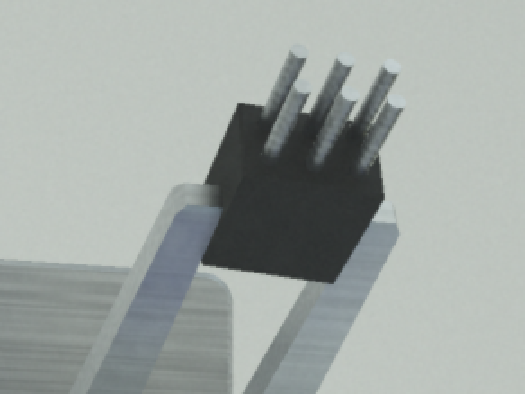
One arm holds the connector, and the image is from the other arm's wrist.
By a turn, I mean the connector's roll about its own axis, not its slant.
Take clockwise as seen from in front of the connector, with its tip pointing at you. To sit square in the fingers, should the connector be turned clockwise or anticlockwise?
Anticlockwise

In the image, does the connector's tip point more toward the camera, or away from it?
Toward

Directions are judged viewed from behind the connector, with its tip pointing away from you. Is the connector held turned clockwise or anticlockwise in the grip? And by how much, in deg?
4 degrees anticlockwise

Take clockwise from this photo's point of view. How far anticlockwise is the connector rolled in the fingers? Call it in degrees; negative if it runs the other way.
-4
